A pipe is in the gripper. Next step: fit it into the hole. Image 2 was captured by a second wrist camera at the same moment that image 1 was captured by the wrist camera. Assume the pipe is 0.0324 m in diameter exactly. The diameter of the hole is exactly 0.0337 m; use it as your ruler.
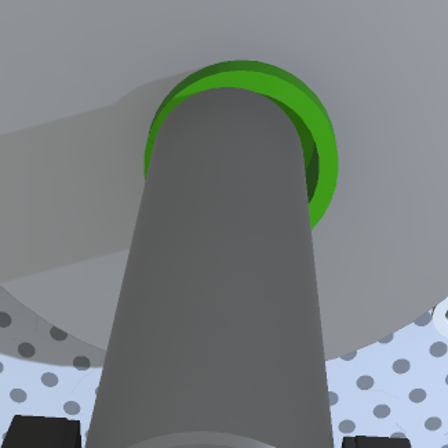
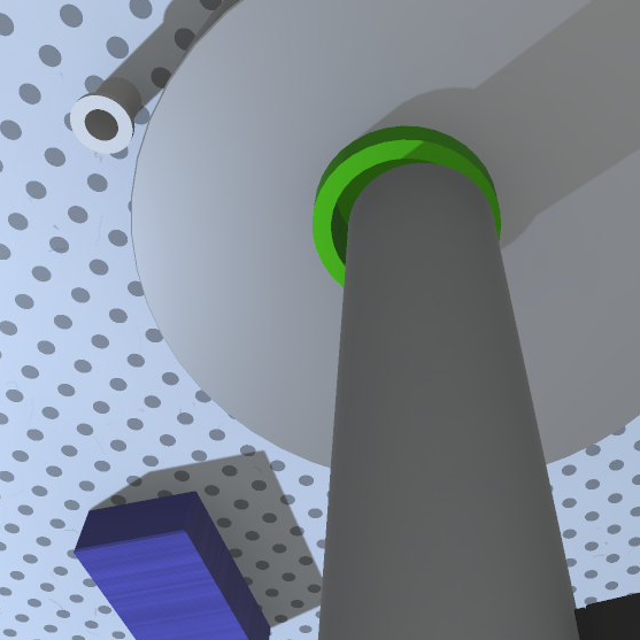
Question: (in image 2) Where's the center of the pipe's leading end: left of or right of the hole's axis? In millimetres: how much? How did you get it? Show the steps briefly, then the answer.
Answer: Tip at [421, 231], hole at [407, 230]
Gap along the axis ≈ 0.2 mm
Pushed straight in, it lands at [421, 231]
Its miss has a component of 14.2 px right
Scale that way ≈ 4.5 px/mm
Offset = 14.2 / 4.5 = 3.2 mm
=> 3.2 mm right
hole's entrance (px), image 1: [240, 170]
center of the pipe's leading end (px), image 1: [227, 163]
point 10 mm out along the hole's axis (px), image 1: [240, 188]
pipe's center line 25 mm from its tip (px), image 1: [224, 210]
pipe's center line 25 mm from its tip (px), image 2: [425, 291]
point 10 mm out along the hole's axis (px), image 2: [408, 252]
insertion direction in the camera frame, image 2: [-0.04, -0.61, 0.79]
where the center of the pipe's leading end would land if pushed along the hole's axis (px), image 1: [227, 163]
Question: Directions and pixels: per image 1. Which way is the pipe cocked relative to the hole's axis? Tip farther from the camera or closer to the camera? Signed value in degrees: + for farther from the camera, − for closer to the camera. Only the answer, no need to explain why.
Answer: 0
